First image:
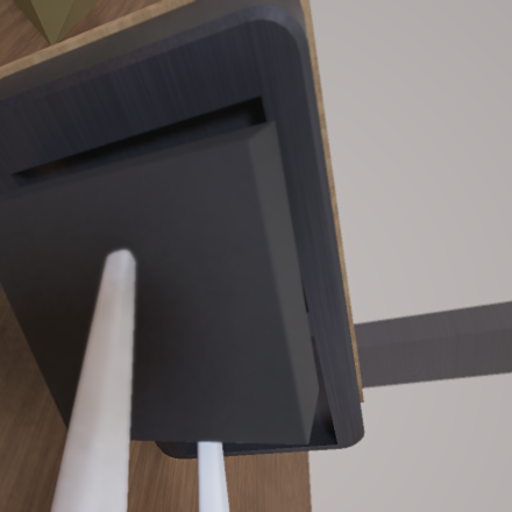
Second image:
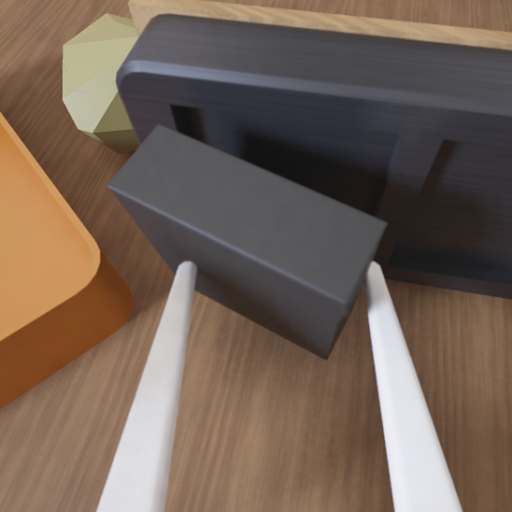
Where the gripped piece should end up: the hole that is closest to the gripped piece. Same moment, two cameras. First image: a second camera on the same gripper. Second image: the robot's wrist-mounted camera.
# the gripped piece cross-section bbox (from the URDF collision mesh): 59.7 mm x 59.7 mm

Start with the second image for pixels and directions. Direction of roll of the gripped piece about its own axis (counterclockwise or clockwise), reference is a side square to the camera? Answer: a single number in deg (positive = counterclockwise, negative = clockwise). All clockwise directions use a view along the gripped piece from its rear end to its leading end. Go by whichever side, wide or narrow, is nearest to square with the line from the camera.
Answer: 18

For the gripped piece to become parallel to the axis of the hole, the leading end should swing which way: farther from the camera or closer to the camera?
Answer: Farther

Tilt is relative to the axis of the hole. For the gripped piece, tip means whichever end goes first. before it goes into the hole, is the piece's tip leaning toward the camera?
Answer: yes

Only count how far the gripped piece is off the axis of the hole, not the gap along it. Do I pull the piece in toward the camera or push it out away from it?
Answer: Push it out away from the camera, 2 mm.

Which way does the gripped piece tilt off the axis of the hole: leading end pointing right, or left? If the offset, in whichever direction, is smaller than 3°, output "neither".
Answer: Right

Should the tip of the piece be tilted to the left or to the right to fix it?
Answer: The tip should be tilted to the left.
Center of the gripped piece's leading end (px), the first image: (172, 287)
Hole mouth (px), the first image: (171, 248)
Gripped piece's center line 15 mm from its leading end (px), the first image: (147, 316)
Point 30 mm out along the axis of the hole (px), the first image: (153, 331)
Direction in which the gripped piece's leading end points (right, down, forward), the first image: [0.34, -0.50, 0.79]
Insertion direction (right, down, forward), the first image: [0.13, -0.74, 0.66]
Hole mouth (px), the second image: (283, 198)
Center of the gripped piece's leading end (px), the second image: (273, 233)
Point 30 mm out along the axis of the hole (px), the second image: (263, 278)
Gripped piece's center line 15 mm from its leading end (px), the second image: (247, 274)
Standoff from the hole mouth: 16 mm
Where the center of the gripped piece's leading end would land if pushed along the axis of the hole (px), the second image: (283, 192)
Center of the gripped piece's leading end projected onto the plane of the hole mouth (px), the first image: (180, 247)
